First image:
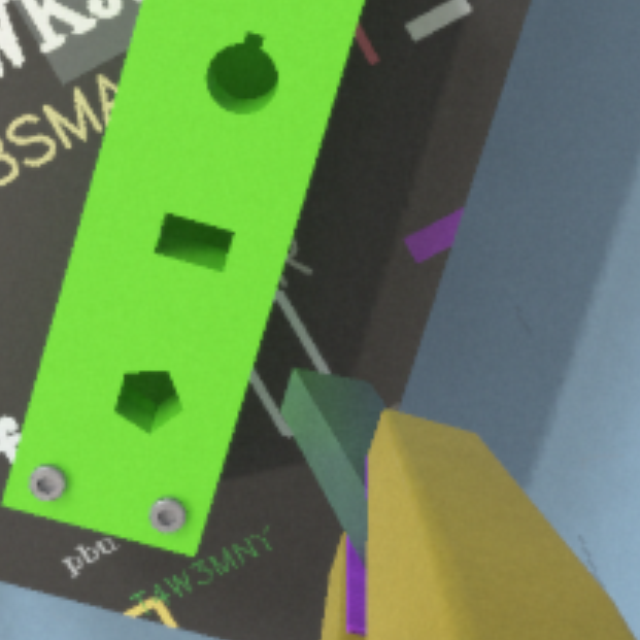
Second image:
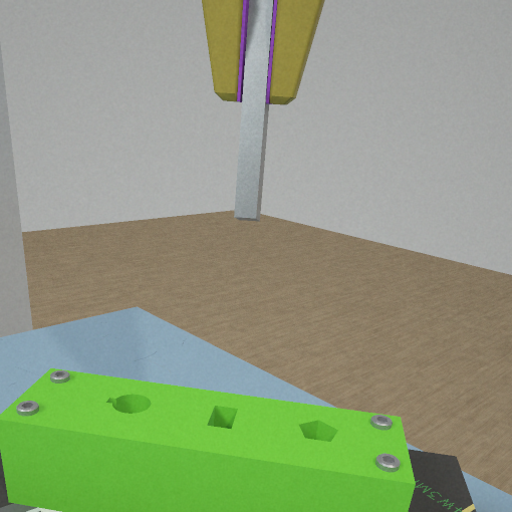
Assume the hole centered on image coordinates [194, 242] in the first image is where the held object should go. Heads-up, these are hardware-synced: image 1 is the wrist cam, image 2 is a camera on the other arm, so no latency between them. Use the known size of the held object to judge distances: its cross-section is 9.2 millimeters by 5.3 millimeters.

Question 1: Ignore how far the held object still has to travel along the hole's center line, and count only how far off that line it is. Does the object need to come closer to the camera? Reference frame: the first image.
Yes.

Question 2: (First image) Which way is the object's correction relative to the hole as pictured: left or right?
Left

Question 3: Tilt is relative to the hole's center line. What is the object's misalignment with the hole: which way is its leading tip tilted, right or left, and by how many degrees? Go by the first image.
Left, 14 degrees
